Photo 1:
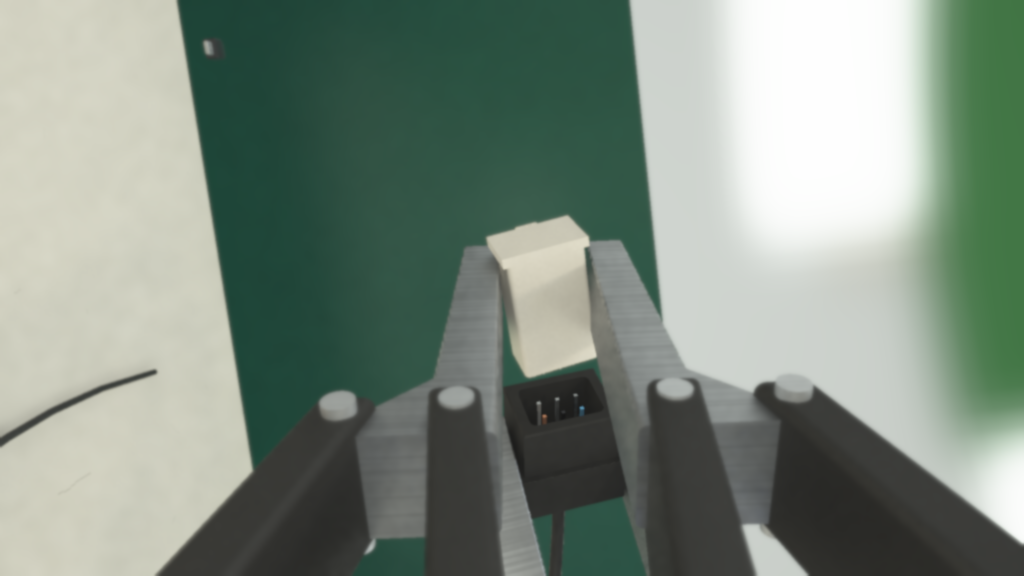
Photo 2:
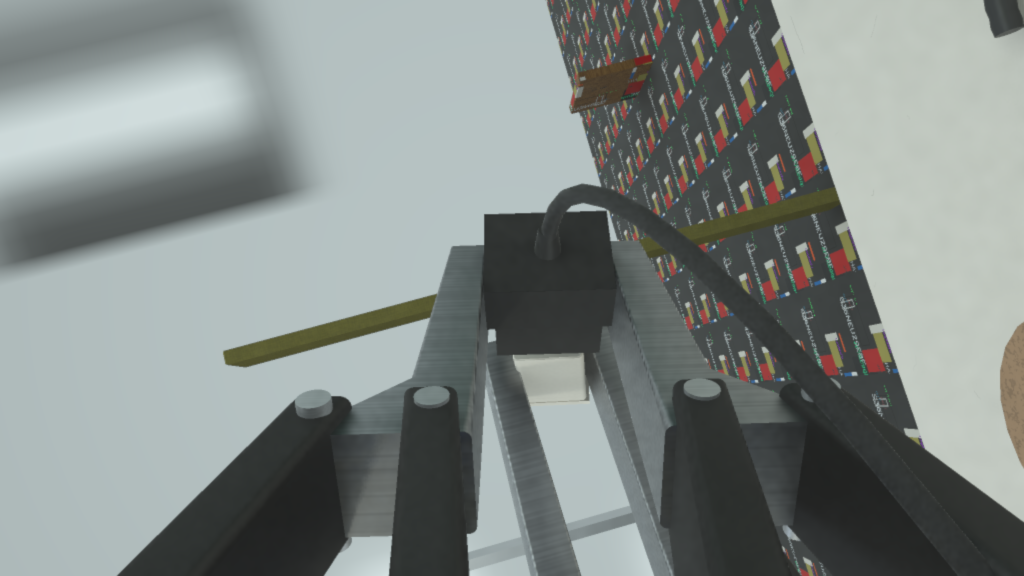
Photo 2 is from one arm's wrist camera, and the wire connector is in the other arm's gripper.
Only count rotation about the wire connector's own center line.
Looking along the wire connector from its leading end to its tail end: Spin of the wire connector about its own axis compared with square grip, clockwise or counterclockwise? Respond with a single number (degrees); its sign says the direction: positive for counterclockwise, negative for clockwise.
-16

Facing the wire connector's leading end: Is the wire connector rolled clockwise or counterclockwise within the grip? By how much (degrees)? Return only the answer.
clockwise, 16°

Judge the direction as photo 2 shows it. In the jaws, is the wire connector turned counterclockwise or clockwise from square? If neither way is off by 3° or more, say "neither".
clockwise

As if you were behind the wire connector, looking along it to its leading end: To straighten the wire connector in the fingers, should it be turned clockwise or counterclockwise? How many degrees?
clockwise, 16°
